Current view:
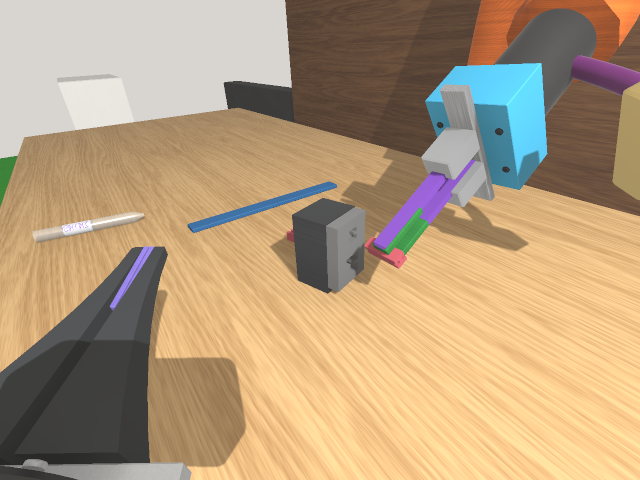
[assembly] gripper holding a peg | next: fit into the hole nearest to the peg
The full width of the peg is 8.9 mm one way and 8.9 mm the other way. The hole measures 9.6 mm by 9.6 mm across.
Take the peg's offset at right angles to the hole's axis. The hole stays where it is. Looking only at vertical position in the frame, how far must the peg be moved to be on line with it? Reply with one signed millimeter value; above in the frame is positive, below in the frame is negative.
+2.9 mm
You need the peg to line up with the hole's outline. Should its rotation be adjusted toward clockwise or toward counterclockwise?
It should be adjusted toward clockwise.
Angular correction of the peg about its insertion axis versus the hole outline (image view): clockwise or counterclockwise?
clockwise
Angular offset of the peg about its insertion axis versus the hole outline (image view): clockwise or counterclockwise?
counterclockwise
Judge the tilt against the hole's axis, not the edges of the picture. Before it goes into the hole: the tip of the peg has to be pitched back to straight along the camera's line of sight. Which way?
Toward the lens
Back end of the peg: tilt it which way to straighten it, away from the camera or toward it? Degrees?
Away from the camera, 15°
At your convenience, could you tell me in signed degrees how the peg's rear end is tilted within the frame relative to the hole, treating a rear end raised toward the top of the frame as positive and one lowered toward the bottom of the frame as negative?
-7°
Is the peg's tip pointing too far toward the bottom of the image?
No
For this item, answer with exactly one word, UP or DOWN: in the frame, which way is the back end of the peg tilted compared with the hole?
DOWN
